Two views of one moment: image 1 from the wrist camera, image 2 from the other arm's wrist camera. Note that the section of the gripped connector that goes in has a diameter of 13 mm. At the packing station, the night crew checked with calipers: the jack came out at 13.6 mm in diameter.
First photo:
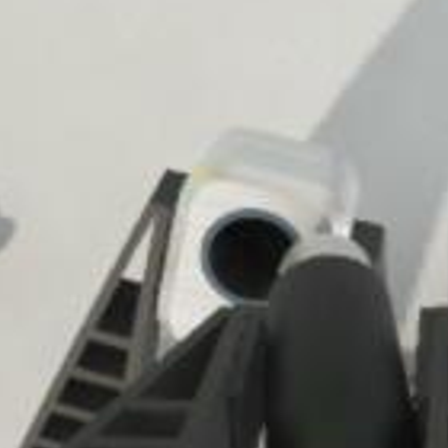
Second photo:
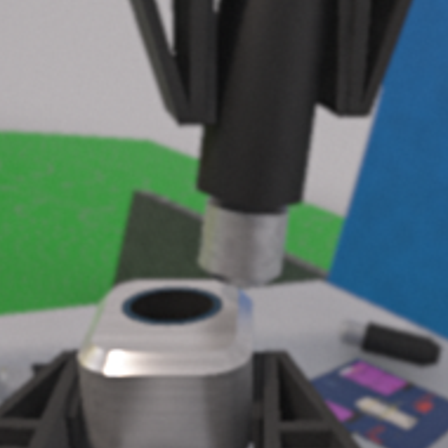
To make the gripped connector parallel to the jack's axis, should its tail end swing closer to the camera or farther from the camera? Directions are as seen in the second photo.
closer
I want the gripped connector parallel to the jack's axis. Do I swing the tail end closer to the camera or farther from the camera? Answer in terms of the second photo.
closer
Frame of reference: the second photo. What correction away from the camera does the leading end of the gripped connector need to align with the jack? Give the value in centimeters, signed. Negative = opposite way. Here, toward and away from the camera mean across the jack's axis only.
-0.2
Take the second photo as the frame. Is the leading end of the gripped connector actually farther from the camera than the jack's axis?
yes
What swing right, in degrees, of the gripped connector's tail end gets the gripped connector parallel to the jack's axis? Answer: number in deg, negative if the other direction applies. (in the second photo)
-8
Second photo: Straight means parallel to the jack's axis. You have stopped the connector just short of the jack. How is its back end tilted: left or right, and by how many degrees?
Right, 8°
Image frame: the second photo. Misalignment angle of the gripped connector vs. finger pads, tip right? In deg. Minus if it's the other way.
-8
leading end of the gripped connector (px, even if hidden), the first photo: (325, 270)
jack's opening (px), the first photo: (253, 259)
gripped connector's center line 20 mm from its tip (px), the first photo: (331, 333)
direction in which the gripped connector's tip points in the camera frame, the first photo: [-0.14, -0.41, 0.90]
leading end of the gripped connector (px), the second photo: (238, 278)
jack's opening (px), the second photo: (172, 305)
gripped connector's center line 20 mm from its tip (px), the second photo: (254, 155)
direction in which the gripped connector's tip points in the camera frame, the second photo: [-0.13, 0.93, 0.34]
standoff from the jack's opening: 0.3 cm
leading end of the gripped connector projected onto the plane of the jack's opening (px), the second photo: (238, 298)
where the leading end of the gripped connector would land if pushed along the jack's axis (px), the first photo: (327, 259)
